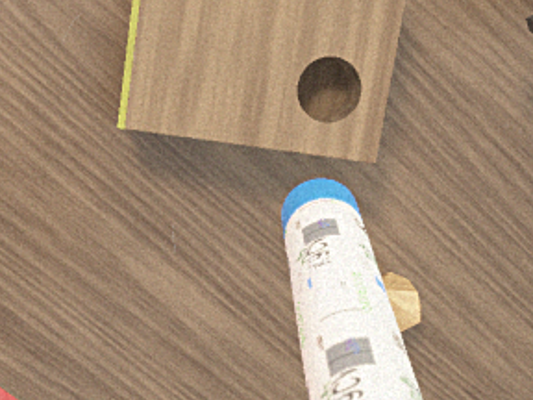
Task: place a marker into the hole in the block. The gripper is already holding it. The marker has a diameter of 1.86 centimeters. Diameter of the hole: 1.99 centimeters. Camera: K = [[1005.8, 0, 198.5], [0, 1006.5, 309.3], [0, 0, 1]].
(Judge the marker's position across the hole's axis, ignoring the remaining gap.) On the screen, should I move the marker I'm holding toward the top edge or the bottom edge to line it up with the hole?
top
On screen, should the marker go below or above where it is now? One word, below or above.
above
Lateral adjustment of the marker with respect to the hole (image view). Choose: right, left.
Right
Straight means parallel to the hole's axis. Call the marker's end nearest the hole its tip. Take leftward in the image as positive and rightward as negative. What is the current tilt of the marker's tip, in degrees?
-4°
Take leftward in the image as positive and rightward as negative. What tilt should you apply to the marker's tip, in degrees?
4°
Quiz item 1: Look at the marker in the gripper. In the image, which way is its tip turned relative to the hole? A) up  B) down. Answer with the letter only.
A
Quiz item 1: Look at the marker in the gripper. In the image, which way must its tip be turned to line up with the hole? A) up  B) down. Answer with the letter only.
B
